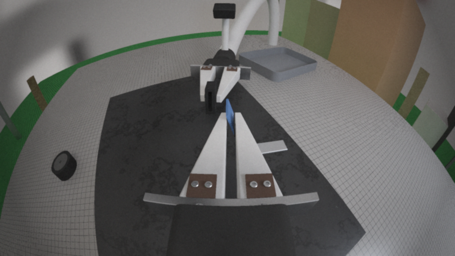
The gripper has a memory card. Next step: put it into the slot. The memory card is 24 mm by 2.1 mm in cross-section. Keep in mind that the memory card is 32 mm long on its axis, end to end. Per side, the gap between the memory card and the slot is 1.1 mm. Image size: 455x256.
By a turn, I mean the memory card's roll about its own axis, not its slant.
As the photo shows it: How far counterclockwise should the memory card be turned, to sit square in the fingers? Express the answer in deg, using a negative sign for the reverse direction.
-18
